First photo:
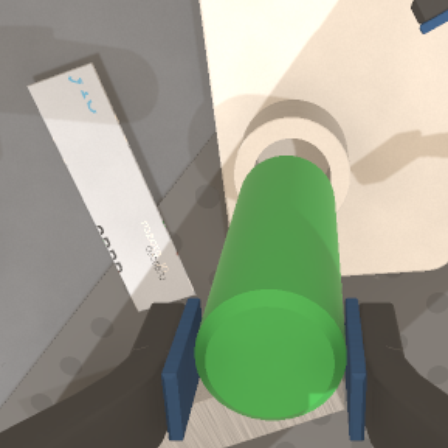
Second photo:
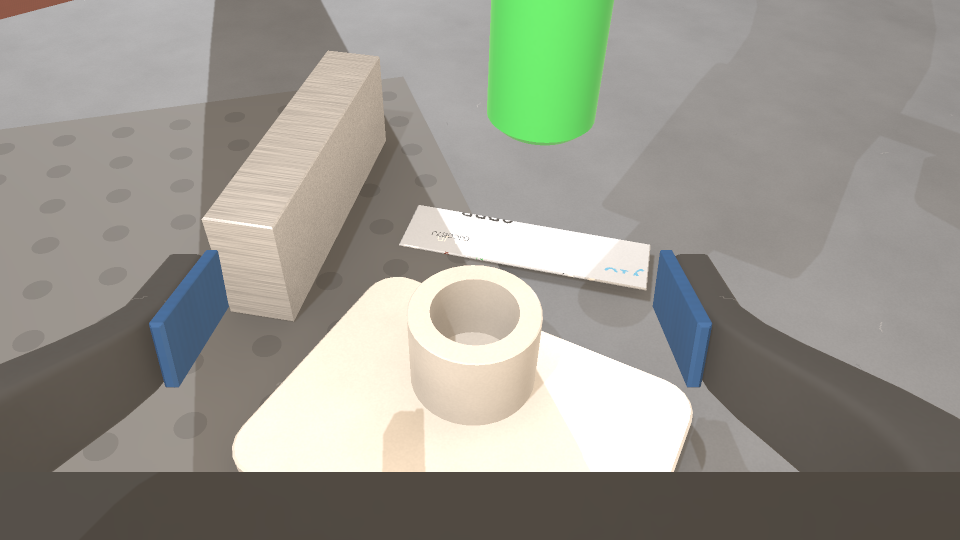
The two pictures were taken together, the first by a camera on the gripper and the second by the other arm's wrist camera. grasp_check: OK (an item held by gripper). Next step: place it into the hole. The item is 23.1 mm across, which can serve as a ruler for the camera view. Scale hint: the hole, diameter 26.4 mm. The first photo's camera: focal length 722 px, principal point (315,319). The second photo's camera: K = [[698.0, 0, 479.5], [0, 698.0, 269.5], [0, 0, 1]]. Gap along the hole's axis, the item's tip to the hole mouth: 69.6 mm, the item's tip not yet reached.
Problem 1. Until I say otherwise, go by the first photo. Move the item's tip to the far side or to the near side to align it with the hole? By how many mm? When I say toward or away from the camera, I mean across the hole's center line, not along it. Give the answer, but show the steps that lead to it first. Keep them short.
The first photo: tip at (287,200), hole at (292,177)
The second photo: tip at (540,120), hole at (474,310)
Let g be the gap along the axis, d the offset away from the first photo's camera, and s the offset to the right in the first photo
s ≈ -0.7 mm
In the first photo it looks 5.5 mm out along the axis: 0.29 g + 0.96 d = 5.5
In the second photo it looks 41.3 mm out along the axis: 0.68 g + 0.44 d - 0.58 s = 41.3
Solving: g = 70.1 mm, d = -15.5 mm
Answer: 15.5 mm to the far side
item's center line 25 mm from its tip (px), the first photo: (283,238)
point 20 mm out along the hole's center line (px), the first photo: (290,196)
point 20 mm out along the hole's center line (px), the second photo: (476,260)
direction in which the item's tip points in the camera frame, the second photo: [-0.03, 0.72, 0.69]
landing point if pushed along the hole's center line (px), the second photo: (518,334)
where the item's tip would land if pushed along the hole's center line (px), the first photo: (294,131)
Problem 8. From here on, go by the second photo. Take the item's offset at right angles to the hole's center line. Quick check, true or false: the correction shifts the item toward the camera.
False
